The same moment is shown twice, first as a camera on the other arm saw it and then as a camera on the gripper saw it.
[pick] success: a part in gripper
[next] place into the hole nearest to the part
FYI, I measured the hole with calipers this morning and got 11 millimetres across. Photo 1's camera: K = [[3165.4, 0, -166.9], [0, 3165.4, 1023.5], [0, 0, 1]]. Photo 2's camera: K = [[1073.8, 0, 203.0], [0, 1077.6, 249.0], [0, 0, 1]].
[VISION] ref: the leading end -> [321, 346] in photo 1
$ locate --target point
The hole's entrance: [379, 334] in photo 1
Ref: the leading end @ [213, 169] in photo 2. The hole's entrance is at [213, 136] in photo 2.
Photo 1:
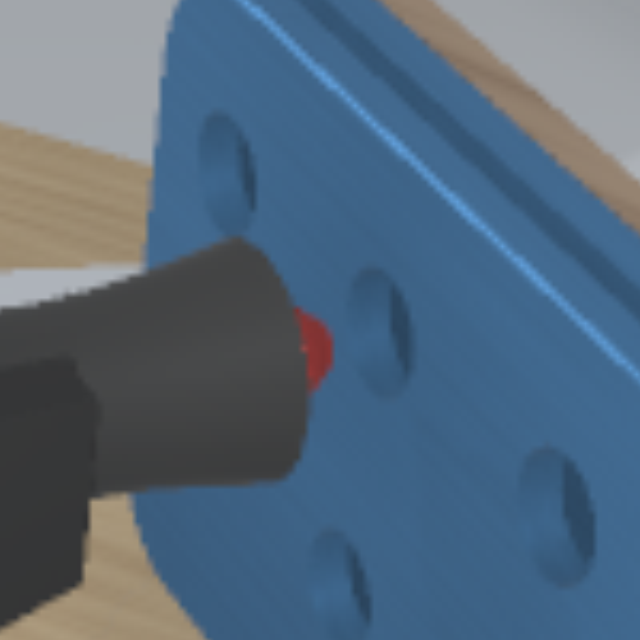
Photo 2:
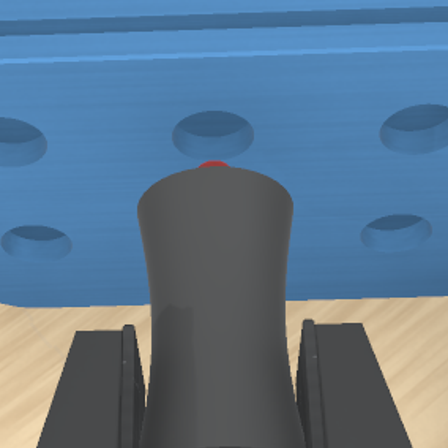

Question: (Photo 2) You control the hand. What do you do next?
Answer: It's lined up and straight, so guide it straight in.
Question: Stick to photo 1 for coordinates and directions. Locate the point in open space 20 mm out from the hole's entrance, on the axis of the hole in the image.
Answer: [160, 381]
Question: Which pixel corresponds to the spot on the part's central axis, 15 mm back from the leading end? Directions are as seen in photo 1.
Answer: [156, 382]
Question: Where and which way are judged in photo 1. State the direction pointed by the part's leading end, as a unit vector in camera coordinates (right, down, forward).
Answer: [0.93, -0.25, 0.28]
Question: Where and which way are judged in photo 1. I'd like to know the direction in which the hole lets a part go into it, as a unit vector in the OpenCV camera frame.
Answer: [0.93, -0.25, 0.28]
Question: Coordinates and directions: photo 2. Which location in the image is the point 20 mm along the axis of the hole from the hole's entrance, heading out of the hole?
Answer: [216, 267]
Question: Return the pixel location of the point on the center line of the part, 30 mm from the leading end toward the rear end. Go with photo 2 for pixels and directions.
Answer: [220, 381]
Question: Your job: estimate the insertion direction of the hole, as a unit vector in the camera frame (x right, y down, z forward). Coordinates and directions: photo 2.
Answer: [-0.02, -0.86, 0.52]
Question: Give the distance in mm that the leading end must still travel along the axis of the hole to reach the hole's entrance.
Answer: 5 mm
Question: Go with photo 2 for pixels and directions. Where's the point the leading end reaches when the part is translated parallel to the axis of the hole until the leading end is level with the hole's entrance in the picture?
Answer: [213, 136]
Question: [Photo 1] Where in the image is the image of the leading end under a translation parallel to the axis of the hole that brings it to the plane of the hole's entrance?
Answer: [379, 334]
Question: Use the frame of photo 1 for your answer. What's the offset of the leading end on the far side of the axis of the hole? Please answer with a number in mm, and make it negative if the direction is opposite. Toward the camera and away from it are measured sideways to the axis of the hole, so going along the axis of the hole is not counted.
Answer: 0
